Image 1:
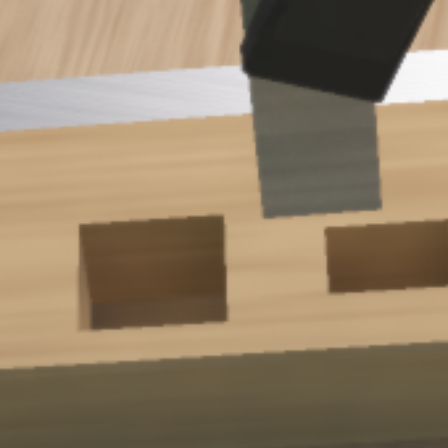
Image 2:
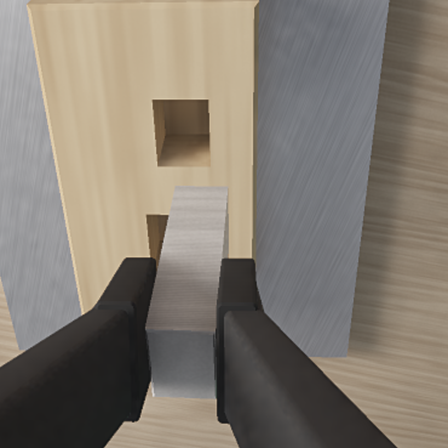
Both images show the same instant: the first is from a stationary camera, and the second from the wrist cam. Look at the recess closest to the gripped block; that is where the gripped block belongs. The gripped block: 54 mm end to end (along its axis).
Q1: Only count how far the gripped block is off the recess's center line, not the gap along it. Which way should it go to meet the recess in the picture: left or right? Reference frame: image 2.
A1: Left

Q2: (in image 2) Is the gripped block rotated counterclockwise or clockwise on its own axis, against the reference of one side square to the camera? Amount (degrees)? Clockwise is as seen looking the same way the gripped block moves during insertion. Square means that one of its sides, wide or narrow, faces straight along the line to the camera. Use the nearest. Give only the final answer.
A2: 8 degrees counterclockwise

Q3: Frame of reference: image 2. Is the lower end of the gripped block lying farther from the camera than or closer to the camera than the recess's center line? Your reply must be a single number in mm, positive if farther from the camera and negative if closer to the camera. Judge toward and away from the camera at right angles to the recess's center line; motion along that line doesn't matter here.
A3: 10

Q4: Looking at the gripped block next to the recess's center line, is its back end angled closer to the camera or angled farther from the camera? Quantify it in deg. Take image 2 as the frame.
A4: 1 degree farther
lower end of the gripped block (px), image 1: (320, 187)
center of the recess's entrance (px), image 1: (389, 256)
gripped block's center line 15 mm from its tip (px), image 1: (315, 124)
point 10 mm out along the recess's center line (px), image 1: (388, 218)
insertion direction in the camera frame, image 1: [0.13, 0.67, 0.73]
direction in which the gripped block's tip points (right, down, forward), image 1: [0.14, 0.68, 0.72]
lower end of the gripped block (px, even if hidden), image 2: (203, 215)
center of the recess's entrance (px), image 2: (182, 134)
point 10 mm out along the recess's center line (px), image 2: (179, 150)
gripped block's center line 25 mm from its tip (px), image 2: (195, 274)
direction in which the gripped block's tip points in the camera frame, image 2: [0.08, -0.54, 0.84]
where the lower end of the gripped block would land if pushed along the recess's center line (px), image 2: (208, 167)
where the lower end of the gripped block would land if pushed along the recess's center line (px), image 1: (327, 291)

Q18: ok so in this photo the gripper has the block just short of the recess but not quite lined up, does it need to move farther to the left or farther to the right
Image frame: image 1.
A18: farther to the right

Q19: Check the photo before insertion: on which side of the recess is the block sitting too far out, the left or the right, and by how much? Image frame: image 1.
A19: The left, 12 mm
